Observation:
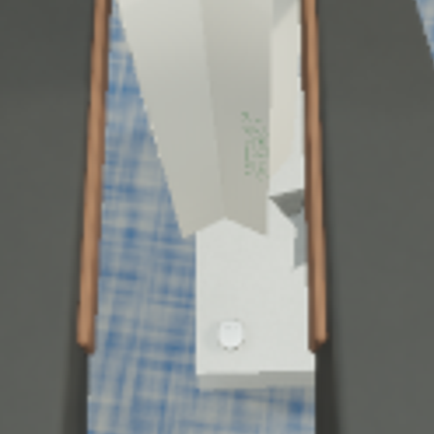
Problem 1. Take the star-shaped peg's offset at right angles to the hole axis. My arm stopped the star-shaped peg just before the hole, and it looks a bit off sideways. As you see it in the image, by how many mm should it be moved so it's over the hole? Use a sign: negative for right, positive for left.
-17.3 mm
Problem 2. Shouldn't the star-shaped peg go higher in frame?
Yes
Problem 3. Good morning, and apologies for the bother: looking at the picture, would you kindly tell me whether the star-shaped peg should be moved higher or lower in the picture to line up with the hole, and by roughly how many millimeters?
Higher, by 7.4 mm
